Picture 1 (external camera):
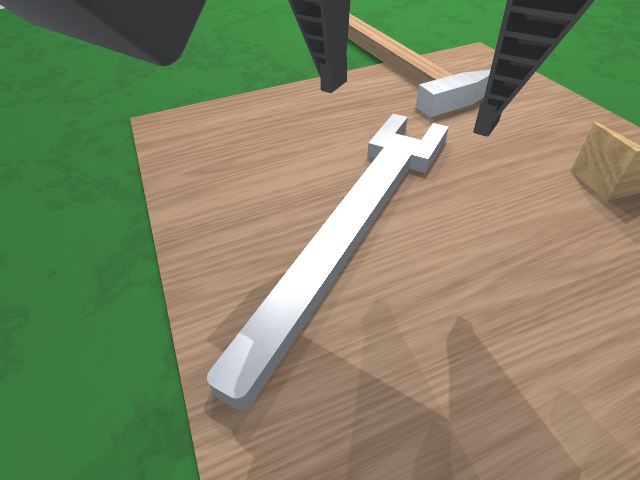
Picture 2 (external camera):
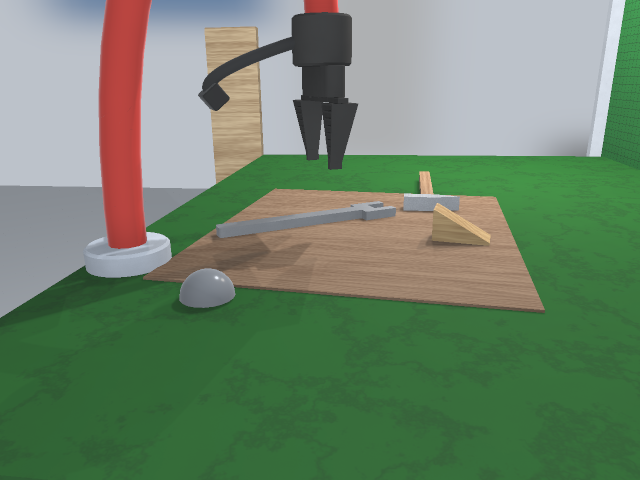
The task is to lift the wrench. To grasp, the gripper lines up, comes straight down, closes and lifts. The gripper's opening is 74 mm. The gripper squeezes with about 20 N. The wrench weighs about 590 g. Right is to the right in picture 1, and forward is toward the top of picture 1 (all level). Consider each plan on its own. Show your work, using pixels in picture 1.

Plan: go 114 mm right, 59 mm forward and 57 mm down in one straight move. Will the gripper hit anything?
Path of the gripper's tip: [403, 104] to [549, 135]
Height above the table: 84 mm to 27 mm
After 125 mm, a finger hits the wooden wedge at [619, 138].
Answer: Yes

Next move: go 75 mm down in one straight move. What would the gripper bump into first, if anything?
Path of the gripper's tip: [403, 104] to [390, 217]
Height above the table: 84 mm to 8 mm
Nothing is in the way.
Answer: Nothing
